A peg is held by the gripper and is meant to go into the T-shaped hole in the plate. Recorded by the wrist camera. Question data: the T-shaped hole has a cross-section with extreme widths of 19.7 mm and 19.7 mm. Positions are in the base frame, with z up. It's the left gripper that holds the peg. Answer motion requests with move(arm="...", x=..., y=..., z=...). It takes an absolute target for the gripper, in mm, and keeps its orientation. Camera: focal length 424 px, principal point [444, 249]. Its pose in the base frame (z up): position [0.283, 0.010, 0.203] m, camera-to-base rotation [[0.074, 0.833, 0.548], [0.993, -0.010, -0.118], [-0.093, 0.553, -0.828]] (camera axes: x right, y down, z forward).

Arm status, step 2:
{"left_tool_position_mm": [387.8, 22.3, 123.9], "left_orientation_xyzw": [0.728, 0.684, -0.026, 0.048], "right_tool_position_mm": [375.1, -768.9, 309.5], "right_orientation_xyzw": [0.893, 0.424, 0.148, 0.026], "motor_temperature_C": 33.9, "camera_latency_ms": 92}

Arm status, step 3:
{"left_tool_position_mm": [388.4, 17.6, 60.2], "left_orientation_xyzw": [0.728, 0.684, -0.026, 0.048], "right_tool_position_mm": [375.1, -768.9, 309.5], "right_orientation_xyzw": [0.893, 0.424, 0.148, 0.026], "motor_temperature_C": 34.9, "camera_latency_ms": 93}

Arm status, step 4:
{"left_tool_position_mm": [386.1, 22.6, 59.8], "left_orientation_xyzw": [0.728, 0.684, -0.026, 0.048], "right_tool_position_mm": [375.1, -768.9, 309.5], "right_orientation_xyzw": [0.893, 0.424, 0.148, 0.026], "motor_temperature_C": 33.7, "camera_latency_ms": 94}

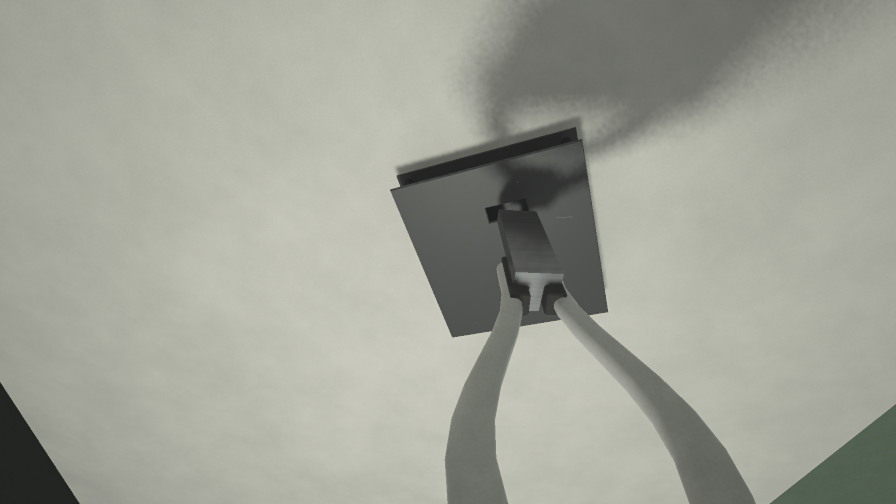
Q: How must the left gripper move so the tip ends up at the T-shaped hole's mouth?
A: move(arm="left", x=389.1, y=20.7, z=48.6)
